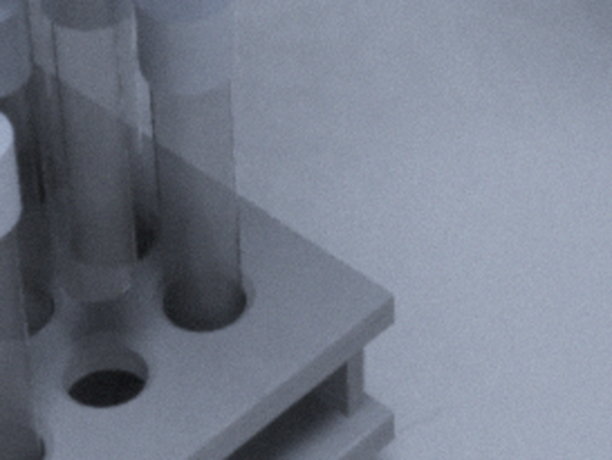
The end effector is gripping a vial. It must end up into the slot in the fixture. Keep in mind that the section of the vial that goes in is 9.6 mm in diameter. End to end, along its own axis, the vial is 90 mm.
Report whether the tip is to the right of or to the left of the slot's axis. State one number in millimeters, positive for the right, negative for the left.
+0.1
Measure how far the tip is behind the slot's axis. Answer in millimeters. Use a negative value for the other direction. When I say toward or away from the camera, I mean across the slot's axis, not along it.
+0.1
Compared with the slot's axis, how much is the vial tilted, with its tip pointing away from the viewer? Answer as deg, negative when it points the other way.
-0.1
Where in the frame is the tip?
(96, 275)
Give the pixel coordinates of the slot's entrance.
(104, 369)
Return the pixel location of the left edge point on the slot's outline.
(61, 375)
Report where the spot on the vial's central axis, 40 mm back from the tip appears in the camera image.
(70, 17)
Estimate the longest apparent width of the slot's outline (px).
88 px
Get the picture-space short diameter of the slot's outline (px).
63 px
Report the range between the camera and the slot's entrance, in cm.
37.1 cm
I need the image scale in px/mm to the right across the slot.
8.4
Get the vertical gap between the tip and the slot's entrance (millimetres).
16.1 mm
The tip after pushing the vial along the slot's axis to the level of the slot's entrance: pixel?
(105, 369)
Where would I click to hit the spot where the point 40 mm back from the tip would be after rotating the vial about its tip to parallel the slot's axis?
(71, 17)
